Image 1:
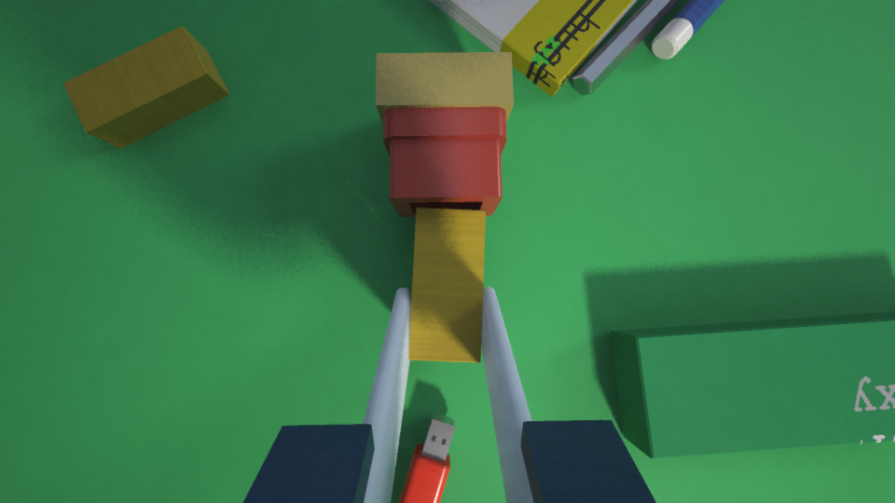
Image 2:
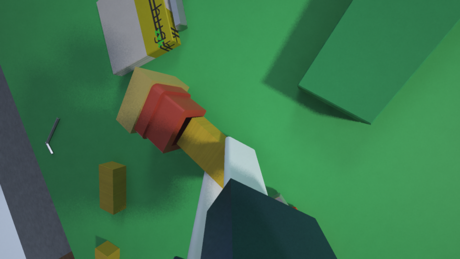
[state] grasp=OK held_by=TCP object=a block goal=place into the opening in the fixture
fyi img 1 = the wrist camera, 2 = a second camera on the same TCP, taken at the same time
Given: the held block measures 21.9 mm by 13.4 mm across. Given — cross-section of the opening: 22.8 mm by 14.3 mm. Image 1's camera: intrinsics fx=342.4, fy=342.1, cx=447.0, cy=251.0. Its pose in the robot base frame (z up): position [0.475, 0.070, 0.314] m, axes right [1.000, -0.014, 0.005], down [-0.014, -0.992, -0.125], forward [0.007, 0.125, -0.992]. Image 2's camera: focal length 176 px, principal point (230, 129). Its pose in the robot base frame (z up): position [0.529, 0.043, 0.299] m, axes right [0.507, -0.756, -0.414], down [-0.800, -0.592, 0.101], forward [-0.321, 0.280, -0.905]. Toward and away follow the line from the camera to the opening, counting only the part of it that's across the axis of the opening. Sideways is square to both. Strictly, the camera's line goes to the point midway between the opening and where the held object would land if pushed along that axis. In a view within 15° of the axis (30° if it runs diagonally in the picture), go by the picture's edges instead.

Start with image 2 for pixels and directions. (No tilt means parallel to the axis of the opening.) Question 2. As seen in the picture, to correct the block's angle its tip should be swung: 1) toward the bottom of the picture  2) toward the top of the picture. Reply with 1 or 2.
1
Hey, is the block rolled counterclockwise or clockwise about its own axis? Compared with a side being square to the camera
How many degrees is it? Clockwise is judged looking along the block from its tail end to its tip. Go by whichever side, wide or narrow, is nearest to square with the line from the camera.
29.2° counterclockwise
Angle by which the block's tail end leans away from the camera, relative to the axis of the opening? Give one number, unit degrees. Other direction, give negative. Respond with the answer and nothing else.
+3.4
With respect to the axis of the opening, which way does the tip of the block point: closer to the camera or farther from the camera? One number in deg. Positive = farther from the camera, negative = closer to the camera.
-3.4
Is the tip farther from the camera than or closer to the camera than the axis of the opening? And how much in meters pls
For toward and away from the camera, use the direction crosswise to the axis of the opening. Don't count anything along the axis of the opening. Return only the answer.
0.0014 m farther
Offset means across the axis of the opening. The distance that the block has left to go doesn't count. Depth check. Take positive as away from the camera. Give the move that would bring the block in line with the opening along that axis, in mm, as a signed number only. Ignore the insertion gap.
-1.4
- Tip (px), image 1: (450, 212)
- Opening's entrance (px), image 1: (445, 207)
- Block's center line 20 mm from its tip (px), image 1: (448, 272)
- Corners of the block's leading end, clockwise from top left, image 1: (416, 206), (485, 209), (481, 217), (419, 215)
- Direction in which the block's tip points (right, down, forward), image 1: [0.04, -0.99, 0.09]
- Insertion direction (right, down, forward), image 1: [-0.01, -0.99, 0.13]
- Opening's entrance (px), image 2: (185, 130)
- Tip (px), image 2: (190, 129)
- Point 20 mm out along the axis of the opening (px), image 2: (207, 149)
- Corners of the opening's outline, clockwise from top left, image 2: (186, 117), (199, 116), (185, 142), (171, 146)
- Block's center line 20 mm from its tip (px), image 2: (211, 148)
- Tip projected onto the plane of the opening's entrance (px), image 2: (189, 128)
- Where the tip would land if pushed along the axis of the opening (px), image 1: (450, 209)
